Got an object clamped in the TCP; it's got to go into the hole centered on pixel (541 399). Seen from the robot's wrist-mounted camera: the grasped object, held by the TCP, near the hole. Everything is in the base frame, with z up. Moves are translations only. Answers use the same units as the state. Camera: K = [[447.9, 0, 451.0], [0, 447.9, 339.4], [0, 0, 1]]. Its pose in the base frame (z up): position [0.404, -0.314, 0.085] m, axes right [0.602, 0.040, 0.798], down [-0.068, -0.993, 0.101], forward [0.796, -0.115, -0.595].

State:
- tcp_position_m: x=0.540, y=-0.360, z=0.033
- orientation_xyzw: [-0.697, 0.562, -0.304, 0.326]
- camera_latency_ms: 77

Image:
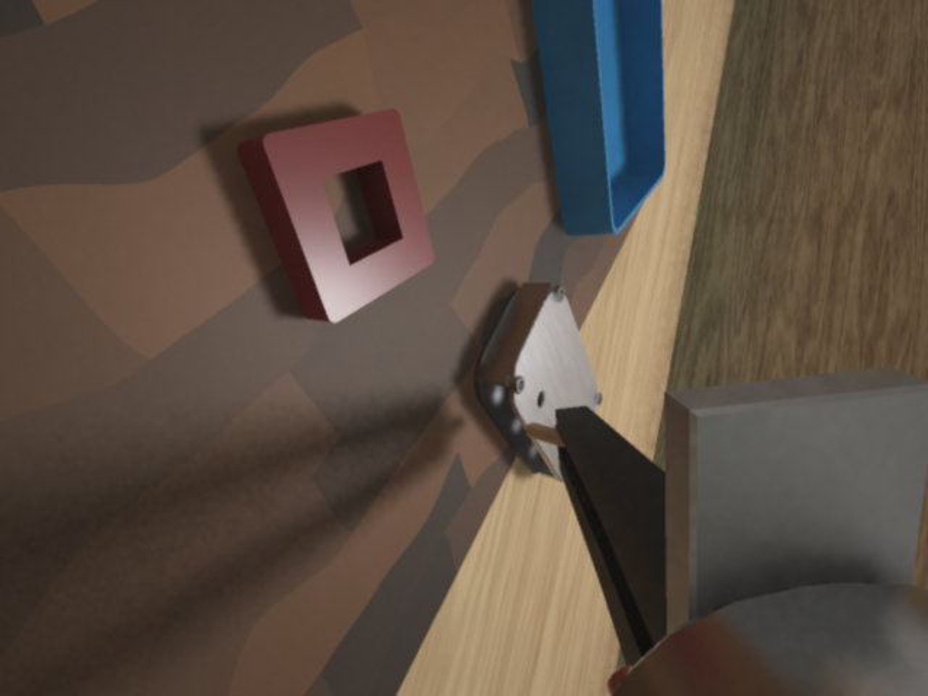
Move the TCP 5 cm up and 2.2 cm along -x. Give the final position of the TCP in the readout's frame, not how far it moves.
x=0.518, y=-0.360, z=0.083
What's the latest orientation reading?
[-0.697, 0.562, -0.304, 0.326]
